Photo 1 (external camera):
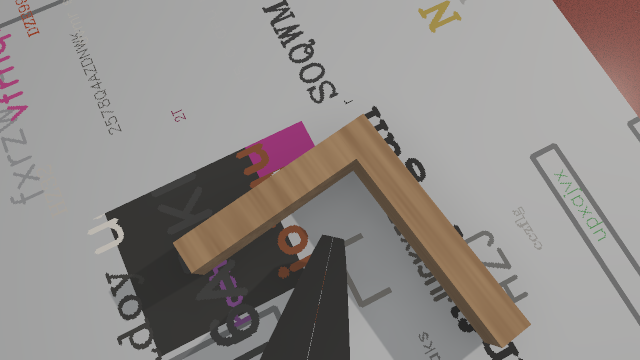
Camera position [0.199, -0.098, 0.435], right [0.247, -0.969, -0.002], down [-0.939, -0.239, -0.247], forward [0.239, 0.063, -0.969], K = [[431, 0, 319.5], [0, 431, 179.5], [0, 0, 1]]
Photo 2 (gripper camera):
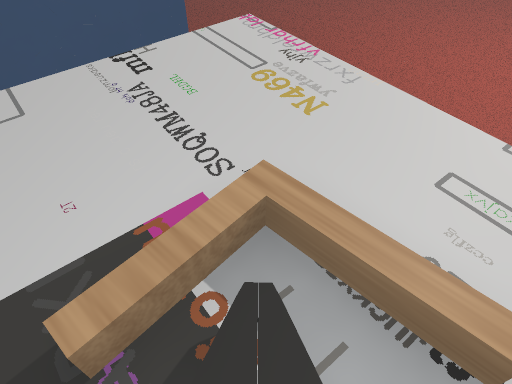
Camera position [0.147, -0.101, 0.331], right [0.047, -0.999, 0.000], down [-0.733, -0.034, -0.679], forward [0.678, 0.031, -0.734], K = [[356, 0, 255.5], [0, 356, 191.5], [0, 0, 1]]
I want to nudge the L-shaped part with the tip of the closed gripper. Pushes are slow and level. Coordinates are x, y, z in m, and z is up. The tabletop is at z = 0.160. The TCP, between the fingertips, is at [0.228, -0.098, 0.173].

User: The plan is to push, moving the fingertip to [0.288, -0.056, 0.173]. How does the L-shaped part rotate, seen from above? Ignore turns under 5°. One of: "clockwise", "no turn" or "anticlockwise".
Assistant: clockwise

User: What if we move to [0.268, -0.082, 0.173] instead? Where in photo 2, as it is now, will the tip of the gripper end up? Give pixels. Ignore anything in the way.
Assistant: [232, 224]

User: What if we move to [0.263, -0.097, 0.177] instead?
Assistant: [259, 227]

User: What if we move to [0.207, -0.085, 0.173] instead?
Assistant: [227, 334]

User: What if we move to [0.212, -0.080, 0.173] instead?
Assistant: [216, 323]

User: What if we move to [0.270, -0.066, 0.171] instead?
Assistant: [205, 224]

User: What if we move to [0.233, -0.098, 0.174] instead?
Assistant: [258, 282]
